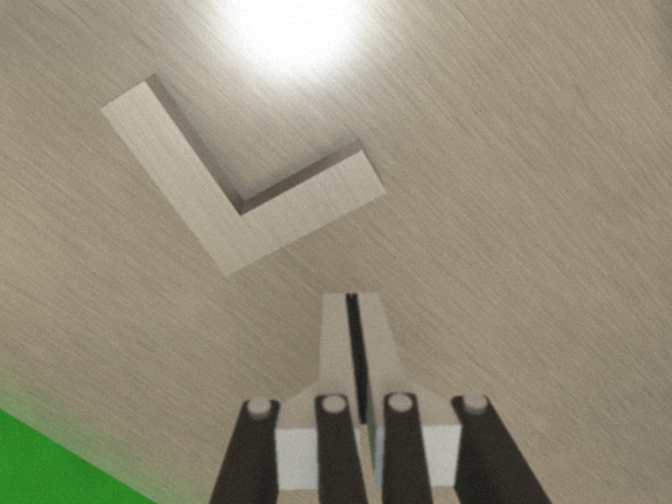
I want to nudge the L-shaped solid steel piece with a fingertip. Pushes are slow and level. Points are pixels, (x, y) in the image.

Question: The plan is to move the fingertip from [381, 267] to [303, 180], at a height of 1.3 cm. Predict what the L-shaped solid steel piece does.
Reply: It slides, and turns counterclockwise by about 20° (seen from above).
